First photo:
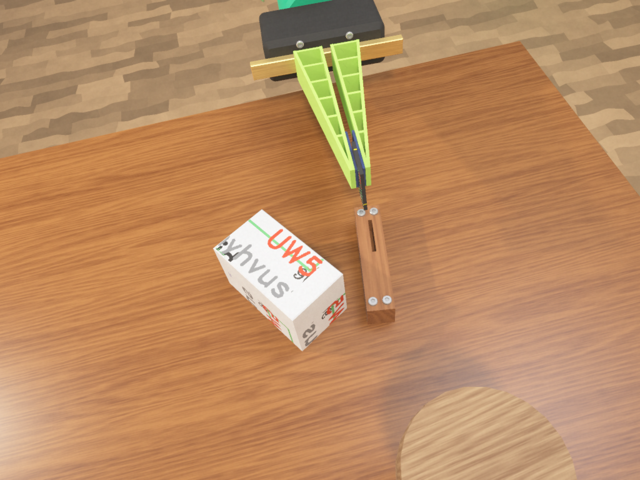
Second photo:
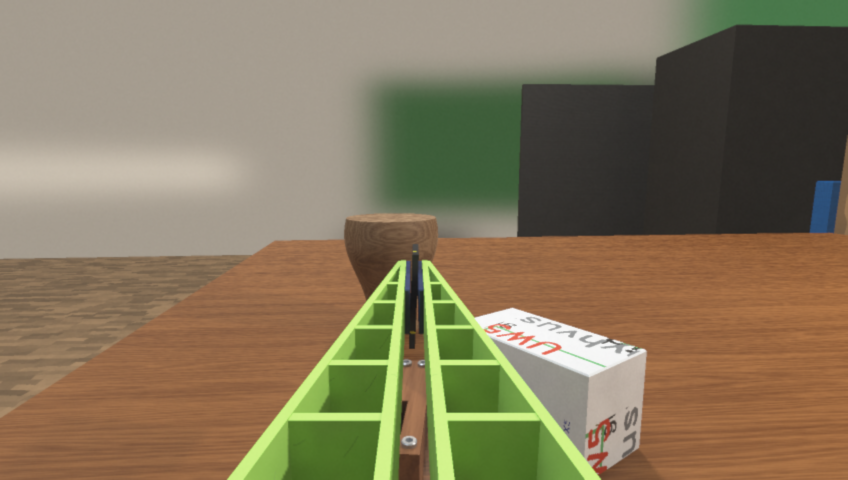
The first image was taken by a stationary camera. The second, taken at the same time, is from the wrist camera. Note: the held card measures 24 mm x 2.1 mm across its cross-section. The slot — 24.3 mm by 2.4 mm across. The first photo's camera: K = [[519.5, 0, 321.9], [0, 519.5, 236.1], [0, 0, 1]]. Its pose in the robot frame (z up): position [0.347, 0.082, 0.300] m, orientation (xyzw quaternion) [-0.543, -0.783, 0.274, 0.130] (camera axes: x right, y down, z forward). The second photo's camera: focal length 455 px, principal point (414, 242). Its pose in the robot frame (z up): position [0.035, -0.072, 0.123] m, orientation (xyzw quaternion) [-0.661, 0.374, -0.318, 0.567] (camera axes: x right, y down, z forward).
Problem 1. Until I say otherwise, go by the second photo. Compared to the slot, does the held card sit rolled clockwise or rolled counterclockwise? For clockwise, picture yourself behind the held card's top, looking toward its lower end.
counterclockwise

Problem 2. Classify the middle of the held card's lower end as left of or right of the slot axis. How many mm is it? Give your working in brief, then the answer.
Lower end at (412, 337), slot at (401, 416)
Gap along the axis ≈ 34.1 mm
Pushed straight in, it lands at (412, 425)
Its miss has a component of 11.1 px right
Scale that way ≈ 2.65 px/mm
Offset = 11.1 / 2.65 = 4.2 mm
Answer: 4.2 mm right

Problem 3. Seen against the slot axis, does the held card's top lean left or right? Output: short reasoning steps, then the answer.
Lower end at (412, 337)
30 mm back along its center line: (415, 254)
If it were straight, that would be at (411, 254)
The difference has a component of 3.7 px right
At about 2.87 px/mm, that's 3.7 / 2.87 = 1.3 mm
Its top leans asin(1.3 / 30) = 2° that way, so its lower end points left
Answer: right

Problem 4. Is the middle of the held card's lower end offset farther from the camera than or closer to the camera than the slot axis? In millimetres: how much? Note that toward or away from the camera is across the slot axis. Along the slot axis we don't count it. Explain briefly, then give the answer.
The second photo: lower end at (412, 337), slot at (401, 416)
The first photo: lower end at (361, 194), slot at (372, 235)
Let g be the gap along the axis, d the offset away from the second photo's camera, and s the offset to the right in the second photo
s ≈ 4.2 mm
In the second photo it looks 26.4 mm out along the axis: 0.87 g + 0.5 d - 0.01 s = 26.4
In the first photo it looks 24.0 mm out along the axis: 0.57 g - 0.8 d - 0.17 s = 24.0
Solving: g = 34.2 mm, d = -6.6 mm
Answer: 6.6 mm closer
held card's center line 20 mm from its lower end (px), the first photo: (359, 171)
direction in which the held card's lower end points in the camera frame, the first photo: [0.13, 0.54, 0.83]
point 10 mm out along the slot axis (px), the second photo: (401, 391)
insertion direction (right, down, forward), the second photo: [0.00, 0.99, 0.15]
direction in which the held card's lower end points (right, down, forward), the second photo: [-0.04, 0.99, 0.13]
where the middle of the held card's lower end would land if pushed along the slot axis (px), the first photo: (363, 228)

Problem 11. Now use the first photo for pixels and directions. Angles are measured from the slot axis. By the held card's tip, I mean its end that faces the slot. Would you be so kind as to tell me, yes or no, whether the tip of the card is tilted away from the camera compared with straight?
Yes

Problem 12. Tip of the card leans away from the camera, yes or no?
Yes

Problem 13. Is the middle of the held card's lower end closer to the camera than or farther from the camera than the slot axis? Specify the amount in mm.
5.5 mm farther
